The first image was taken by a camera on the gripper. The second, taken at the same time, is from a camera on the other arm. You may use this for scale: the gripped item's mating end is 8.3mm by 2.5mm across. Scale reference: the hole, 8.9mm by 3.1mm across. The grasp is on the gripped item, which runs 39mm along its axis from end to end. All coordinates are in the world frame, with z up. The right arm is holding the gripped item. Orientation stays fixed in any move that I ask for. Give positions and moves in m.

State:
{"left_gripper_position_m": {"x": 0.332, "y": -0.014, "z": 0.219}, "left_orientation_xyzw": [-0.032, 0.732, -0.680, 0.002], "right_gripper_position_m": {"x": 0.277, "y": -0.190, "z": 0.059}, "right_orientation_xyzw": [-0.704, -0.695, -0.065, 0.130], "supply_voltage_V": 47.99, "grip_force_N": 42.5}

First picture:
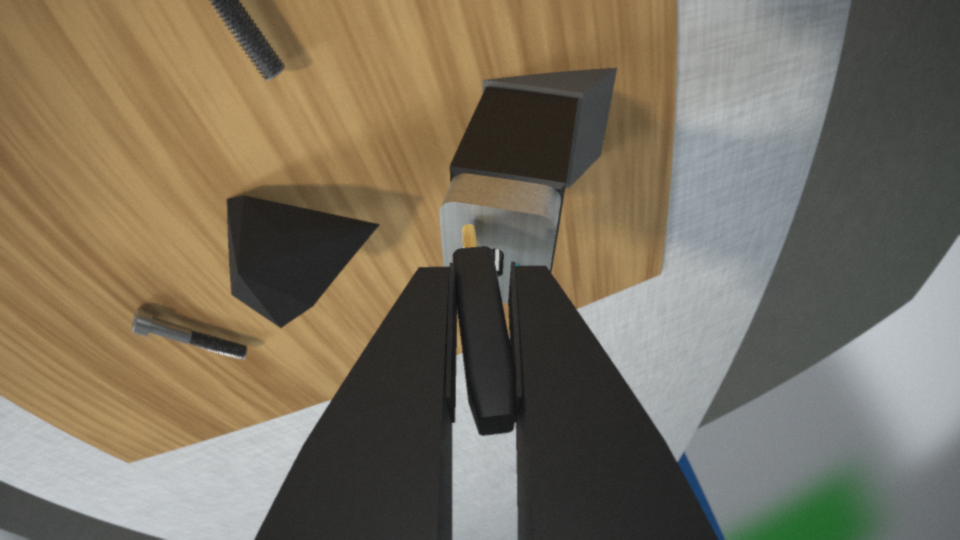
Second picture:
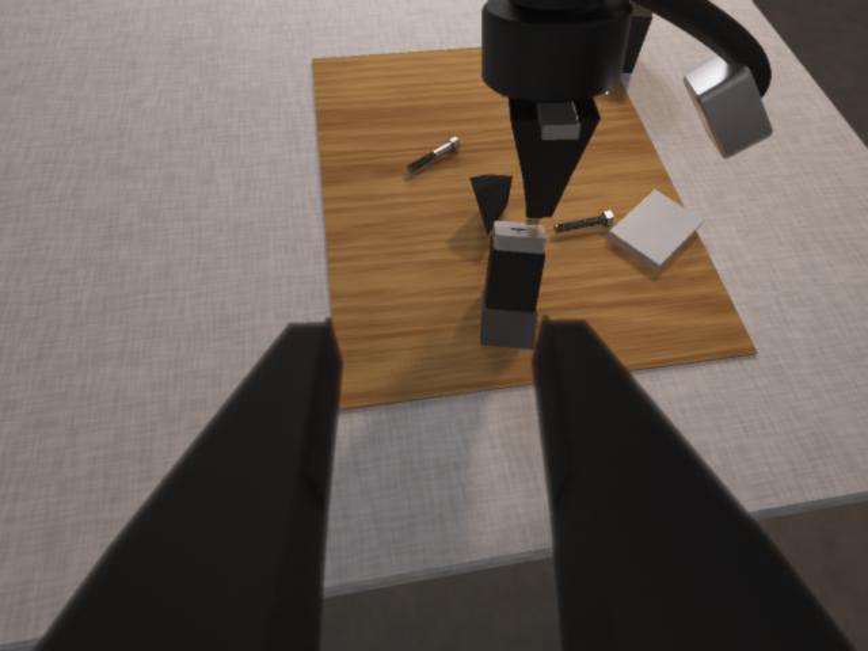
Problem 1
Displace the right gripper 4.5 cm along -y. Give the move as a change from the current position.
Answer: {"x": 0.000, "y": -0.045, "z": 0.000}
